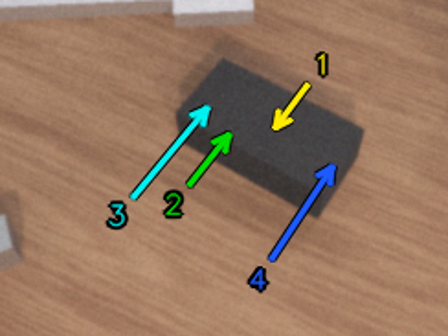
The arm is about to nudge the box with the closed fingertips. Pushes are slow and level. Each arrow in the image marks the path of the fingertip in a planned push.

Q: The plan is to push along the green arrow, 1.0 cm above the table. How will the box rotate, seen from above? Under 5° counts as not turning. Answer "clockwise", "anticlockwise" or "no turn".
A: clockwise

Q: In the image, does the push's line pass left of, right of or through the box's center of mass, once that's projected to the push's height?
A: Left of it

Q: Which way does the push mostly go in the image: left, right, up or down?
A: up

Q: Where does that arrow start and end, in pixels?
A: From (189, 184) to (228, 135)
